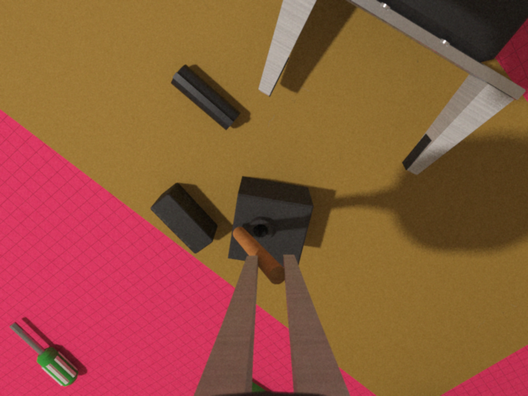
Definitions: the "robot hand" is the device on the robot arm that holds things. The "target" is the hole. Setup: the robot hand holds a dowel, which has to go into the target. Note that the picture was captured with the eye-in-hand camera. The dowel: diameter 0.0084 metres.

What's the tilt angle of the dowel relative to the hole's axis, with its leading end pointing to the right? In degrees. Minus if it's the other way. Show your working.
Leading end at (239, 233)
50 mm back along its center line: (265, 261)
If it were straight, that would be at (230, 282)
The difference has a component of 32.0 px to the right
At about 2.03 px/mm, that's 32.0 / 2.03 = 15.8 mm
Its back end leans asin(15.8 / 50) = 18° that way, so its leading end points to the left
Final answer: -18
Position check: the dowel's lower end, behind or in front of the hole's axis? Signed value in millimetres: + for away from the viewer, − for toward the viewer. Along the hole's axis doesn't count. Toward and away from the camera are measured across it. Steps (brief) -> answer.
Leading end at (239, 233), hole at (260, 231)
Gap along the axis ≈ 1.8 mm
Pushed straight in, it lands at (239, 231)
Its miss has a component of 3.0 px away from the viewer
Scale that way ≈ 1.38 px/mm
Offset = 3.0 / 1.38 = 2.2 mm
Final answer: 2.2
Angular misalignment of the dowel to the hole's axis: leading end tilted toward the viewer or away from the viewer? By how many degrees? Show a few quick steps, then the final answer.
Leading end at (239, 233)
50 mm back along its center line: (265, 261)
If it were straight, that would be at (230, 282)
The difference has a component of 19.6 px toward the viewer
At about 1.69 px/mm, that's 19.6 / 1.69 = 11.6 mm
Its back end leans asin(11.6 / 50) = 13° that way, so its leading end points away from the viewer
Final answer: away, 13°
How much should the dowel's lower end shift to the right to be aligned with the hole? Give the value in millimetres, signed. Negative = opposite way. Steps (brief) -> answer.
Leading end at (239, 233), hole at (260, 231)
Gap along the axis ≈ 1.8 mm
Pushed straight in, it lands at (239, 231)
Its miss has a component of 20.8 px to the left
Scale that way ≈ 1.57 px/mm
Offset = 20.8 / 1.57 = 13.2 mm
Final answer: 13.2
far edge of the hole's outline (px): (259, 237)
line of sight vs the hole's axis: 28°
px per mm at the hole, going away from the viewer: 1.4
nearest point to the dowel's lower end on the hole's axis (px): (260, 232)
